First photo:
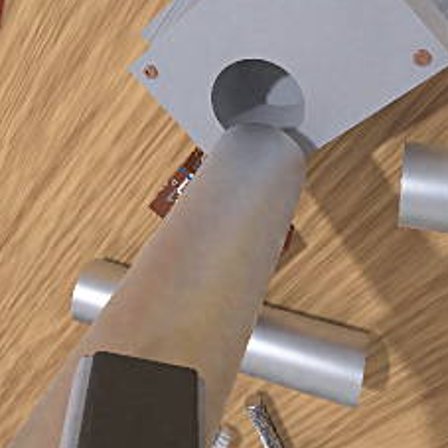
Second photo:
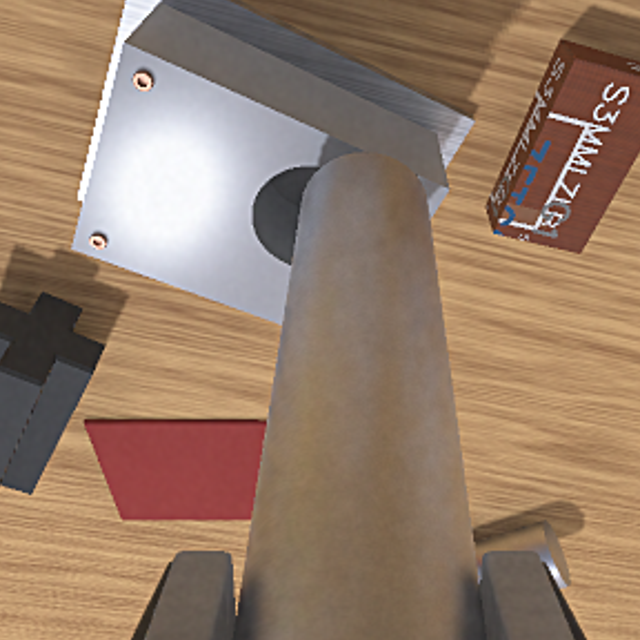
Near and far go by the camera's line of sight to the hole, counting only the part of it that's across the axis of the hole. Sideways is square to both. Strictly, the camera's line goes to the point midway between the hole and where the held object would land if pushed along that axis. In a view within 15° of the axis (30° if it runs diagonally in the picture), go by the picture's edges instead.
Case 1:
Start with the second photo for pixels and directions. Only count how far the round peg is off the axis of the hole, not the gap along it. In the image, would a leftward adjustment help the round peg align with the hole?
Yes
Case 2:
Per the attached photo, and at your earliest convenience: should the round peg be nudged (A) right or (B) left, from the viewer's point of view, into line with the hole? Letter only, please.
B
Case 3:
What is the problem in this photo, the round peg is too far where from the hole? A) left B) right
B
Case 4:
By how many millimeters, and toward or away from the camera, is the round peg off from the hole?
8.7 mm toward the camera.
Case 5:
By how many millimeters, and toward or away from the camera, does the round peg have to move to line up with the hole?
8.7 mm away from the camera.
